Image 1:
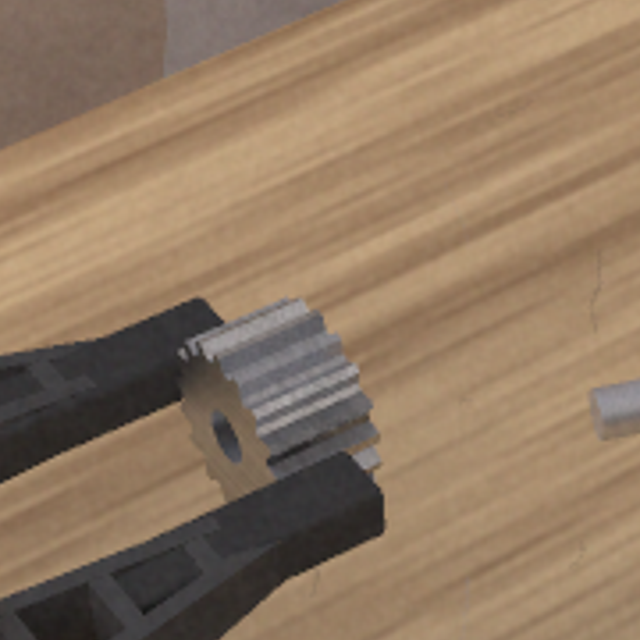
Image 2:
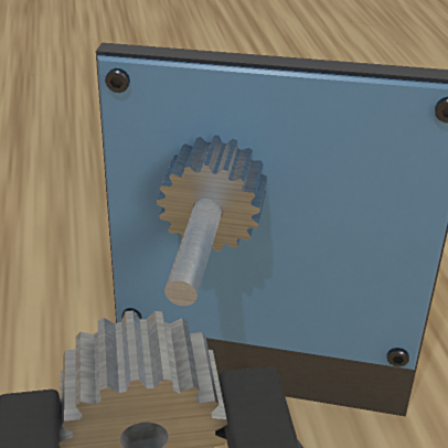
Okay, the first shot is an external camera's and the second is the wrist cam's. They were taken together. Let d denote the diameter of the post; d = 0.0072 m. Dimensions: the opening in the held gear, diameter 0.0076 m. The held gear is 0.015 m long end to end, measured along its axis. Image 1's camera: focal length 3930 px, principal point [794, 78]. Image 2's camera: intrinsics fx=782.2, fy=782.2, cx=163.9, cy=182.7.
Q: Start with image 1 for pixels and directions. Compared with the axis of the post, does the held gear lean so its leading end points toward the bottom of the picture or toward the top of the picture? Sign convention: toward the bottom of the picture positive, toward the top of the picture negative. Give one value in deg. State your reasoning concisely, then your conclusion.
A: Leading end at [327, 391]
10 mm back along its center line: [259, 422]
If it were straight, that would be at [250, 406]
The difference has a component of 17.0 px toward the bottom of the picture
At about 7.86 px/mm, that's 17.0 / 7.86 = 2.2 mm
Its back end leans asin(2.2 / 10) = 13° that way, so its leading end points toward the top of the picture
=> -13
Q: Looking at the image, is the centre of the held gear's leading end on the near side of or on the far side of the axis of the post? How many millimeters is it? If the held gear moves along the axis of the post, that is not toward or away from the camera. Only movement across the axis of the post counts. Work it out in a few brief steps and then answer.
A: Image 1: leading end at [327, 391], post at [596, 415]
Image 2: leading end at [137, 367], post at [180, 293]
Let g be the gap along the axis, d the offset away from image 1's camera, and s the offset downward in image 1
s ≈ -10.0 mm
In image 1 it looks 33.1 mm out along the axis: 0.98 g + 0.18 d = 33.1
In image 2 it looks -3.1 mm across the axis (right is positive): -0.53 d + 0.85 s = -3.1
Solving: g = 35.6 mm, d = -10.2 mm
=> near side, 10.2 mm
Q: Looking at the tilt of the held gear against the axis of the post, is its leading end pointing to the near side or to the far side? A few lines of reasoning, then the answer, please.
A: If it were straight, the held gear would be seen about 83° from end-on
It's seen about 69° from end-on
Its back end leans 83 - 69 = 14° to the near side, so its leading end points to the far side
=> far side
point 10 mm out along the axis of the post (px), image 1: [523, 430]
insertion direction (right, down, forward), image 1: [0.95, -0.18, 0.25]
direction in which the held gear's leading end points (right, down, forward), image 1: [0.80, -0.35, 0.48]
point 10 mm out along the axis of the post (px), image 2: [170, 324]
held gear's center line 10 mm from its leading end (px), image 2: [142, 413]
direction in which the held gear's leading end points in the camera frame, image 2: [-0.09, -0.54, 0.83]
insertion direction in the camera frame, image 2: [0.23, -0.55, 0.81]
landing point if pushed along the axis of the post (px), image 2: [181, 242]
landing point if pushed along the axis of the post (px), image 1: [595, 338]
